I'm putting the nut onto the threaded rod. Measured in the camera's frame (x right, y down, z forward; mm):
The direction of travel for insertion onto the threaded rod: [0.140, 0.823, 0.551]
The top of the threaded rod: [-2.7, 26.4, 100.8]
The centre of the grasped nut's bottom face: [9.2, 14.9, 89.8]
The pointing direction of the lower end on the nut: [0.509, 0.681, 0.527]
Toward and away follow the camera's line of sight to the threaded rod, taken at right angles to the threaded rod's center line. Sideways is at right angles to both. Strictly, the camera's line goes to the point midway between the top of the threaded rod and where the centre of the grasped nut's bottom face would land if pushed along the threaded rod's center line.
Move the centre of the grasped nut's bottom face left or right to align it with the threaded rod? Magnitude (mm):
Left, 13.7 mm

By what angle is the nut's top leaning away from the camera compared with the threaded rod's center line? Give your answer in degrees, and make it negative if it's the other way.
-1

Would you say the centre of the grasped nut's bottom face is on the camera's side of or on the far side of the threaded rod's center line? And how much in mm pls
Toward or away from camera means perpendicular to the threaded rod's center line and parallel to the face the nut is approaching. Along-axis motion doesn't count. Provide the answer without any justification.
Camera's side, 4.1 mm

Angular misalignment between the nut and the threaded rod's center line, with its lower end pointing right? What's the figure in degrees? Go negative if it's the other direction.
+23
